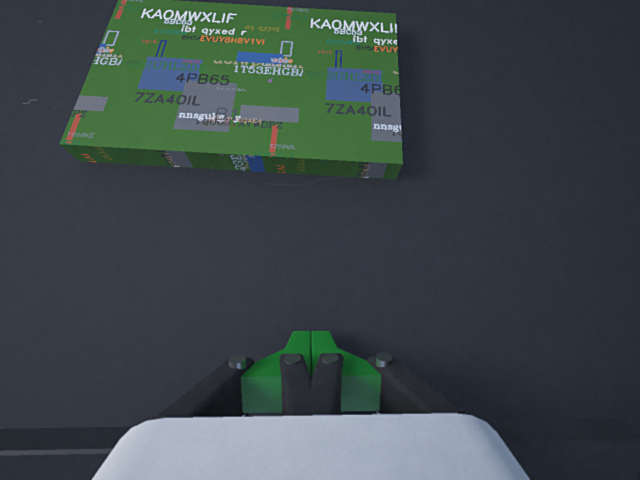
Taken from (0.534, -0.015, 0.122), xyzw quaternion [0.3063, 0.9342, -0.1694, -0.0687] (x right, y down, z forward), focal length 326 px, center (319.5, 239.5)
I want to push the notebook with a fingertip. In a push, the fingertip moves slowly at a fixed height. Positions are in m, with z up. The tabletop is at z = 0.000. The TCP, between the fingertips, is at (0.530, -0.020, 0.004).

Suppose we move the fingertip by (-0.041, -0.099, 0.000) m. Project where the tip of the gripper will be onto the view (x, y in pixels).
(255, 107)

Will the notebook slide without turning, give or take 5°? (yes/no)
yes

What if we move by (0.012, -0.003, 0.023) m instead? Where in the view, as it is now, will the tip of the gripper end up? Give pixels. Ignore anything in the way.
(270, 358)

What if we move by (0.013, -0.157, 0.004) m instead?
(84, 71)

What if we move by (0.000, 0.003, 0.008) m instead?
(316, 351)
